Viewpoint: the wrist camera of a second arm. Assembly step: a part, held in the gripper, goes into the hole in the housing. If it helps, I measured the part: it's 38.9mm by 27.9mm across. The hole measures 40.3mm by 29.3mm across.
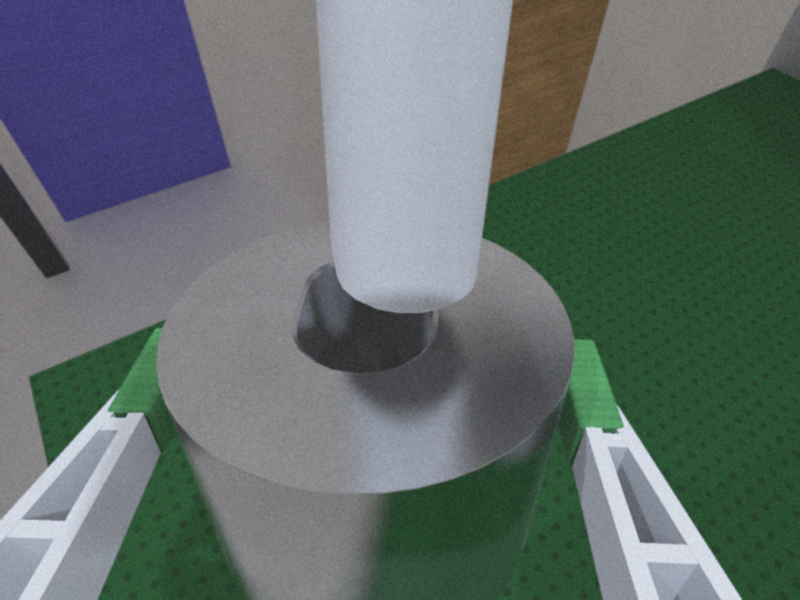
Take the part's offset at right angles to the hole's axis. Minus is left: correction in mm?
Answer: -7.4 mm
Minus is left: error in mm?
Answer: 7.4 mm
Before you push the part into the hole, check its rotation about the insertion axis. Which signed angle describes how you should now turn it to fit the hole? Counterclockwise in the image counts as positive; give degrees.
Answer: -14°
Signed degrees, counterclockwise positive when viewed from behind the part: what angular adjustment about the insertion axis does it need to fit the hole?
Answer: -14
